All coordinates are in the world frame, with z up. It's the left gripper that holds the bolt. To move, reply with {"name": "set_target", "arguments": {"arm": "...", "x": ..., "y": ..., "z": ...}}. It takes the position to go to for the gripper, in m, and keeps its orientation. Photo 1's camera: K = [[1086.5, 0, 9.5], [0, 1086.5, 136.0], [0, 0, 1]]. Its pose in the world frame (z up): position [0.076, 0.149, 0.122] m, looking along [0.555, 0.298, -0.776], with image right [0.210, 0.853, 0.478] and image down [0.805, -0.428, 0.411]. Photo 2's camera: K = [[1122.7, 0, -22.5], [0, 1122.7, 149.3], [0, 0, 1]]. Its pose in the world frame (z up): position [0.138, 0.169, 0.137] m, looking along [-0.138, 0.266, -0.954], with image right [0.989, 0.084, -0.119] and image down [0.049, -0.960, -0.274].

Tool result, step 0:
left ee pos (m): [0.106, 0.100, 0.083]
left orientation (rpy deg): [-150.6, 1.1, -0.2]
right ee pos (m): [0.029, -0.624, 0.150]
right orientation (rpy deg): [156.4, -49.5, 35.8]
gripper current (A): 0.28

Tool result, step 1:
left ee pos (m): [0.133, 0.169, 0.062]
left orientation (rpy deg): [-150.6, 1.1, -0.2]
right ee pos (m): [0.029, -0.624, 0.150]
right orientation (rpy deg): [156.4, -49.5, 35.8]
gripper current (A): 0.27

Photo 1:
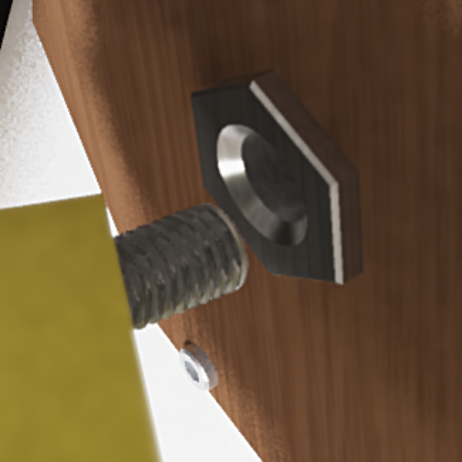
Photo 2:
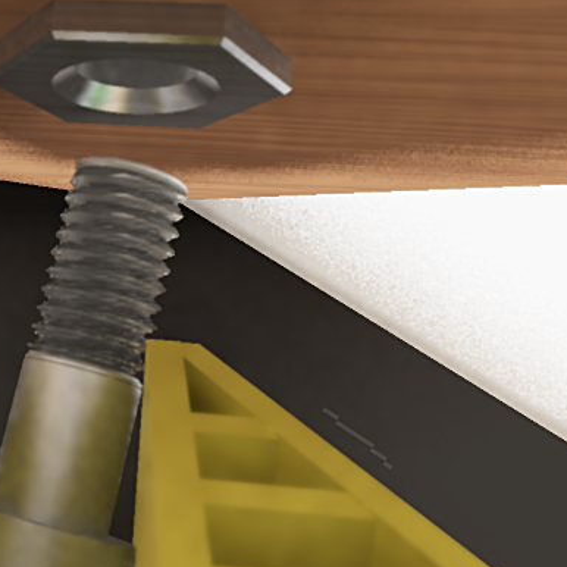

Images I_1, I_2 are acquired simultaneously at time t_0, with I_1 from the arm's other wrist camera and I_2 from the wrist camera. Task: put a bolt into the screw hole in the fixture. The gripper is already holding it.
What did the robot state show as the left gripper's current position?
[0.133, 0.169, 0.062]

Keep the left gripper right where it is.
{"name": "set_target", "arguments": {"arm": "left", "x": 0.133, "y": 0.169, "z": 0.062}}
